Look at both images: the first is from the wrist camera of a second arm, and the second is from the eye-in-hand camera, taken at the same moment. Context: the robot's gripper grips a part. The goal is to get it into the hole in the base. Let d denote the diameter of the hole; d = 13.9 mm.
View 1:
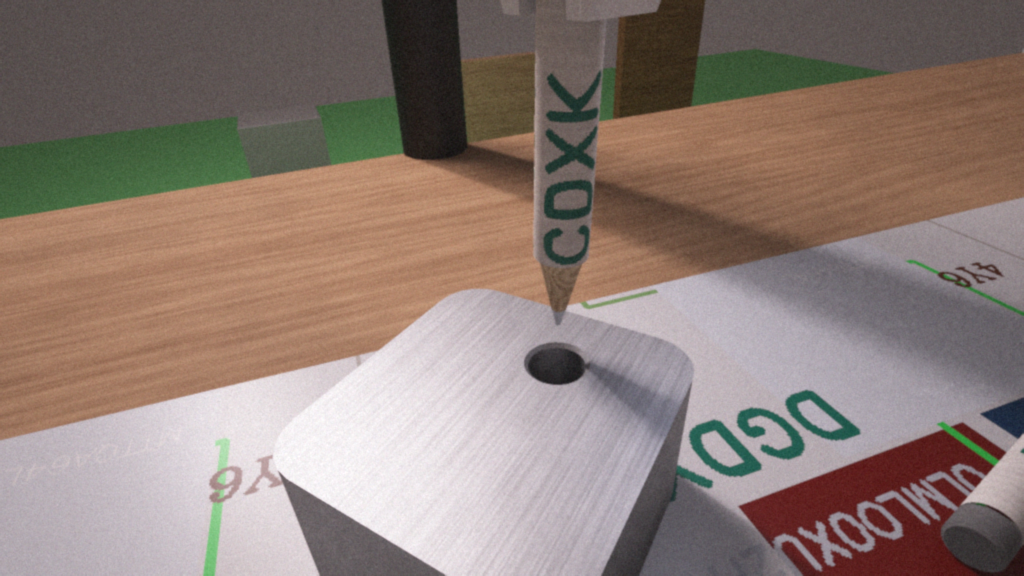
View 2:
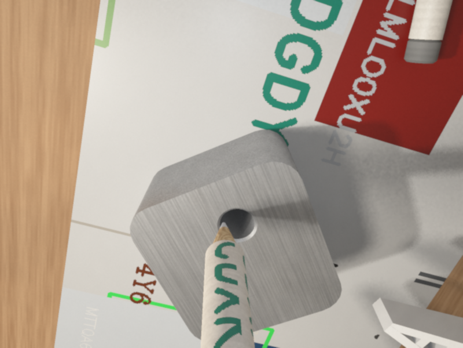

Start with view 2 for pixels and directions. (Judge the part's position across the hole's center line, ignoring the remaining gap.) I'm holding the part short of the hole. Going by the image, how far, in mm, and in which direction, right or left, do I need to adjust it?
5.2 mm, right

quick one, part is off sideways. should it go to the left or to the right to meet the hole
to the right

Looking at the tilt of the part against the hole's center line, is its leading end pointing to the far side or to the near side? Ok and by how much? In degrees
0°

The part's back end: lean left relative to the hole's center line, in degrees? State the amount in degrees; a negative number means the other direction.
-2

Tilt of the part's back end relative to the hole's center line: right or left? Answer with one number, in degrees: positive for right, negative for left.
2

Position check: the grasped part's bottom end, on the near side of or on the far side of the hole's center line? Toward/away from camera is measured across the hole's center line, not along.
near side

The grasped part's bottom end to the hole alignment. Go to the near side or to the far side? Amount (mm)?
far side, 4.7 mm
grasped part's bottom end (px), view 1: (558, 323)
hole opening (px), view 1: (556, 362)
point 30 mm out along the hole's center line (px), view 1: (557, 252)
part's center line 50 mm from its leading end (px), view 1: (566, 118)
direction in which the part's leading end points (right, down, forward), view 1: [0.02, 0.83, 0.55]
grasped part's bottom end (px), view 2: (223, 223)
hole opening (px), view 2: (237, 225)
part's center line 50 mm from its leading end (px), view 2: (227, 333)
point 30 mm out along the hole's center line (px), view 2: (238, 276)
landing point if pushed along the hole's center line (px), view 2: (224, 215)
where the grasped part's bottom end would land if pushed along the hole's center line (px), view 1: (558, 344)

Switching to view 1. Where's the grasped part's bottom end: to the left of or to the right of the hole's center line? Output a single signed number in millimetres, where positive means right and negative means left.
0.2
